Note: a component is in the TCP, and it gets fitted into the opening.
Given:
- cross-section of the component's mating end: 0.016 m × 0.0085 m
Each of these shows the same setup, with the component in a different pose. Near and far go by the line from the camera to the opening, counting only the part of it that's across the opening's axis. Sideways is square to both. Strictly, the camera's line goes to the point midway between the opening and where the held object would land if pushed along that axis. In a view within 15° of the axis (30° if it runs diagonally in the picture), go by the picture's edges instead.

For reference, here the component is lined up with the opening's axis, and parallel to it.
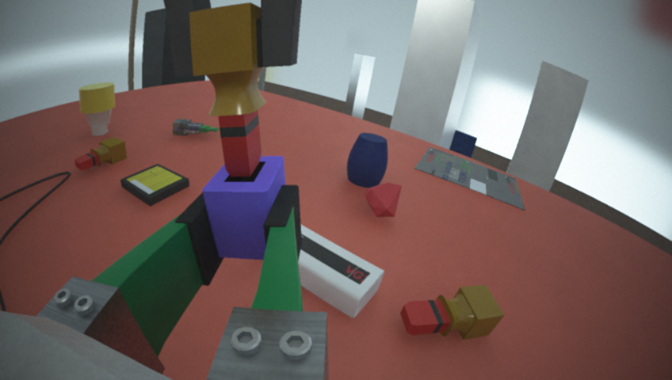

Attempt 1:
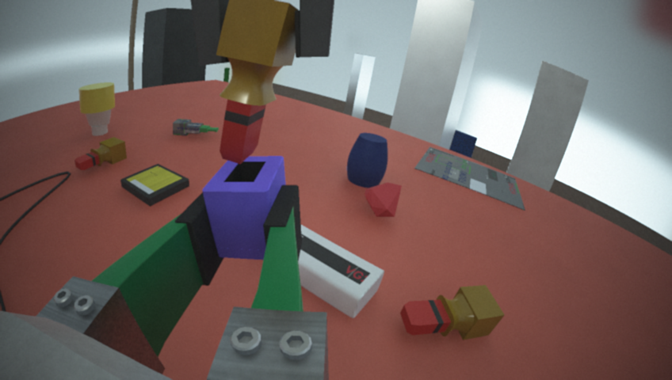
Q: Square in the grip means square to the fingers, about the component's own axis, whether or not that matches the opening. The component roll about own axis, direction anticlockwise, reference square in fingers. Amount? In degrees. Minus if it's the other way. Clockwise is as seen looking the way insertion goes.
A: -5
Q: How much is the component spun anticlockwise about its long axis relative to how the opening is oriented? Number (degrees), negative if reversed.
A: -5
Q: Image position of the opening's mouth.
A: [245, 171]
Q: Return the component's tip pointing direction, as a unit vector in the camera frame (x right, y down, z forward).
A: [-0.28, 0.86, 0.42]

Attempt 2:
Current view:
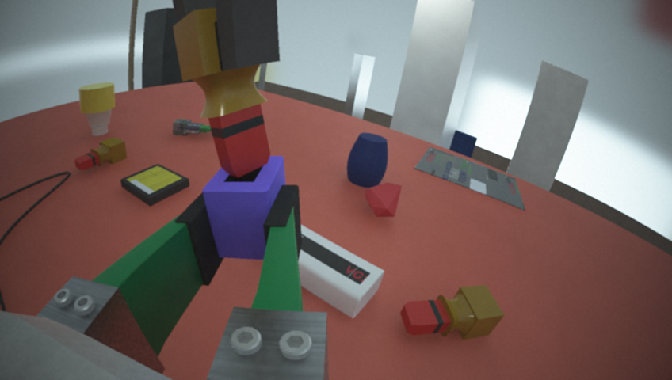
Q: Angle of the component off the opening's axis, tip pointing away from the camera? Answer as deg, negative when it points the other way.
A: -2
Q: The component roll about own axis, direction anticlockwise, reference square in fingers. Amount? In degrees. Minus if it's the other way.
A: 0
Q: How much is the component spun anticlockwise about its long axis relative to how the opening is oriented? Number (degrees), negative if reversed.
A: -40
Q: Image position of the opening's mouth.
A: [245, 171]
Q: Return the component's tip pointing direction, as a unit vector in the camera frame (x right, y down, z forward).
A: [0.12, 0.88, 0.45]

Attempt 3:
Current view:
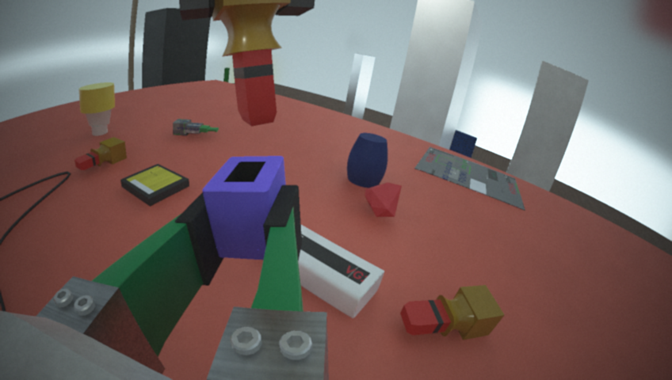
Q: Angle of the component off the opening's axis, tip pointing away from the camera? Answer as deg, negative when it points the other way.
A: -2
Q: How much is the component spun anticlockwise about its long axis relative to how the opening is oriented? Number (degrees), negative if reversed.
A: +30
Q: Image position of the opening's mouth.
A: [245, 171]
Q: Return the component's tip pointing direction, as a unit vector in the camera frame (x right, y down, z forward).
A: [0.04, 0.90, 0.44]

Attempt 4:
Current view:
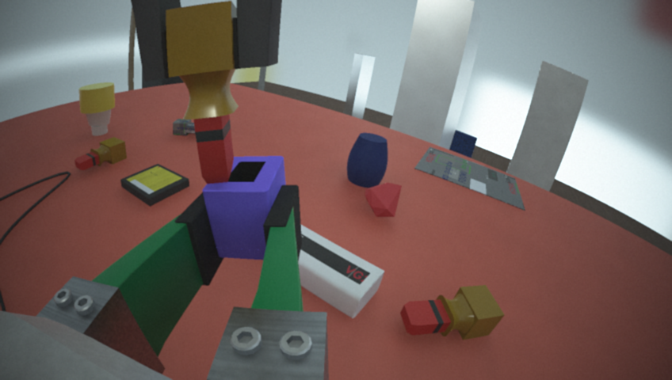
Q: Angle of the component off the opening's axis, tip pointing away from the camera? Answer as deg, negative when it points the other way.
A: -2
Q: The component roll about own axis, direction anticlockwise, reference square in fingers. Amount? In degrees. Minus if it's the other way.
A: +13
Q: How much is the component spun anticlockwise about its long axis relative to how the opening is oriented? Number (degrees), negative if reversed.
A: +13
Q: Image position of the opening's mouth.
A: [245, 171]
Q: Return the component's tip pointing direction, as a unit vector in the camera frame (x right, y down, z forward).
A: [-0.01, 0.91, 0.42]

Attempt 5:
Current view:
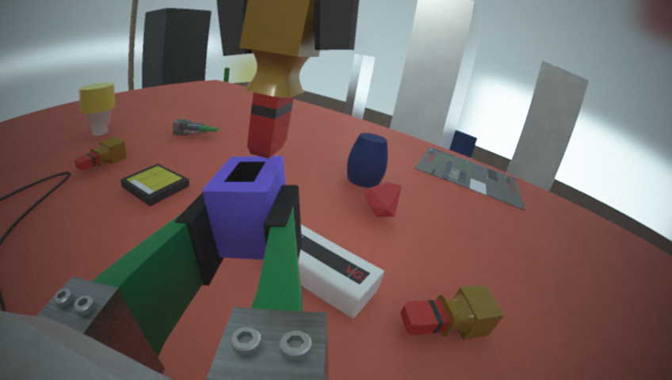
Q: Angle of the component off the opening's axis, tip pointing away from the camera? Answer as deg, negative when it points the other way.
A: +4
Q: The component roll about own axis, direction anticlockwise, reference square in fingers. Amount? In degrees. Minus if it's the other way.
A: 0
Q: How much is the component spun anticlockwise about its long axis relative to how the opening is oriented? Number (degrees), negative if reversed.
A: -10
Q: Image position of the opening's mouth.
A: [245, 171]
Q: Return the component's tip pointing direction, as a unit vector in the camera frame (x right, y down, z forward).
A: [-0.21, 0.87, 0.45]
